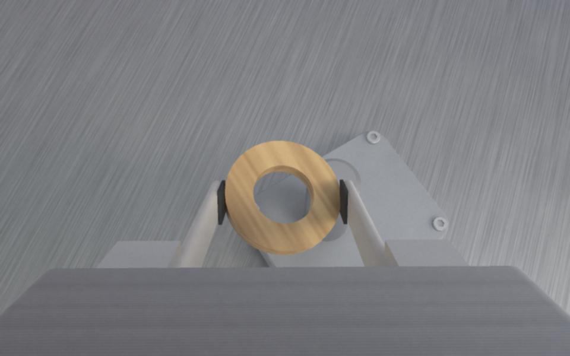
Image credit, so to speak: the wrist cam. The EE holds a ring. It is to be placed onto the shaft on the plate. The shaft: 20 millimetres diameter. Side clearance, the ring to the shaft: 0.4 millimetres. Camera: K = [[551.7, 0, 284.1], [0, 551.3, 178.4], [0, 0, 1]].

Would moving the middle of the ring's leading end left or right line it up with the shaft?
Right

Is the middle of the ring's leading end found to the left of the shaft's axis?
Yes

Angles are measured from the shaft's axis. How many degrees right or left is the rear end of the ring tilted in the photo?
10° right.

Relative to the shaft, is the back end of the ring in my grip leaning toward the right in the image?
Yes

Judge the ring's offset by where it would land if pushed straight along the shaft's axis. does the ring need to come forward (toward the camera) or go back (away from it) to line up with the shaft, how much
back, 12 mm

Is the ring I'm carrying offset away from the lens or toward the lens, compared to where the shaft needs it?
It's offset toward the lens.
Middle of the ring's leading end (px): (281, 199)
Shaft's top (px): (334, 181)
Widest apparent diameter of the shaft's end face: 44 px
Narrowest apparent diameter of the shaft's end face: 40 px
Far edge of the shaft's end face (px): (336, 161)
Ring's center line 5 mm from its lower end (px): (283, 194)
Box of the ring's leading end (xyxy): [224, 147, 336, 254]
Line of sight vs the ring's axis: 22 degrees
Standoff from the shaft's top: 7 mm
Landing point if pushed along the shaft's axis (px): (281, 205)
